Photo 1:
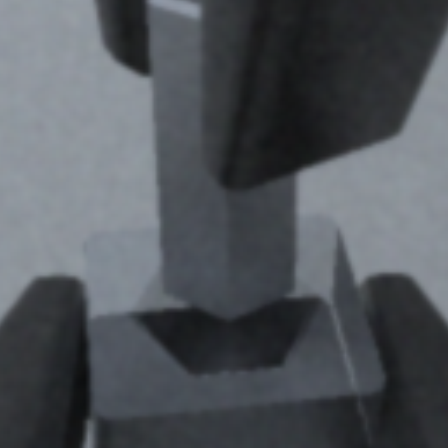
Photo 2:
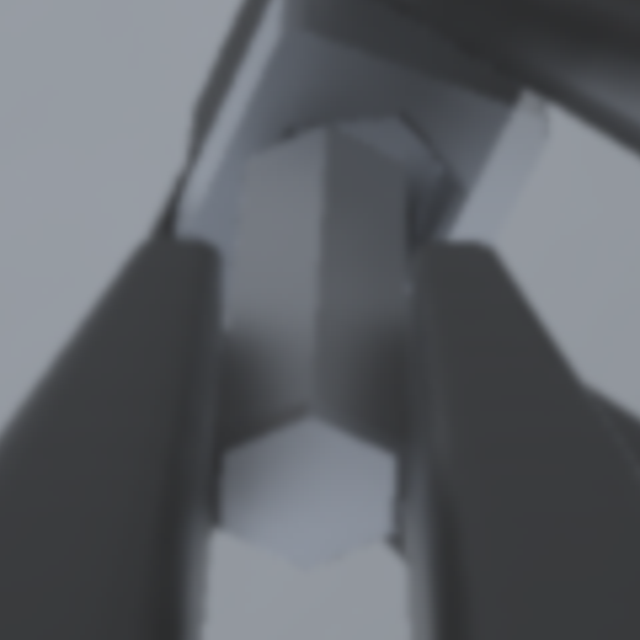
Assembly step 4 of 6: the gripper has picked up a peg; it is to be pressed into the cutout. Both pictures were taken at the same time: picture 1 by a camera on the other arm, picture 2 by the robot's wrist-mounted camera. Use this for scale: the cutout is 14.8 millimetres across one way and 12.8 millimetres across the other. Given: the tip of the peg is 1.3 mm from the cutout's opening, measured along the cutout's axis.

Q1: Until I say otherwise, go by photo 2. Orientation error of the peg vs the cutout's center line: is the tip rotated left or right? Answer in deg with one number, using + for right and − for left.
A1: 1
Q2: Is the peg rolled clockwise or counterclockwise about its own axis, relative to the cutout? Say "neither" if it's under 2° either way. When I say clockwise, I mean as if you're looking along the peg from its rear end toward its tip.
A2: Counterclockwise
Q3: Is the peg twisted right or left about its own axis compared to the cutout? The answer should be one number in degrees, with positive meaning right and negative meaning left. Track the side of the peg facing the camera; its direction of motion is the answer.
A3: -21
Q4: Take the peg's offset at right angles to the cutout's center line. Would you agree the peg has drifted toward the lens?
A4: Yes
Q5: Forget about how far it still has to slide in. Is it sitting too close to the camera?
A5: Yes
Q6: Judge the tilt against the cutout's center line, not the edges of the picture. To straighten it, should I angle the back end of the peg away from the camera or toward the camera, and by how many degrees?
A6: Toward the camera, 2 degrees
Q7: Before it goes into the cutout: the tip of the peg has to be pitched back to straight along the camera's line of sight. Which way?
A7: Away from the lens
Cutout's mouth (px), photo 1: (226, 306)
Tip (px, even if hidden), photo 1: (229, 270)
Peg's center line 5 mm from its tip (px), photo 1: (229, 226)
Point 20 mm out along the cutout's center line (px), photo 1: (233, 114)
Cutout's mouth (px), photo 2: (358, 204)
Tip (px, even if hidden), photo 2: (324, 194)
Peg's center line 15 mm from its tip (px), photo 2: (317, 330)
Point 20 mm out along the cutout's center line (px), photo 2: (359, 382)
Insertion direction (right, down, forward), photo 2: [-0.06, -0.39, 0.92]
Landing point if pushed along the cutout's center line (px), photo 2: (325, 184)
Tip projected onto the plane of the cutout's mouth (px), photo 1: (229, 281)
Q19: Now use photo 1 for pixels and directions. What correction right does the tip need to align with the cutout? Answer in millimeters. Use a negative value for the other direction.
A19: -0.2
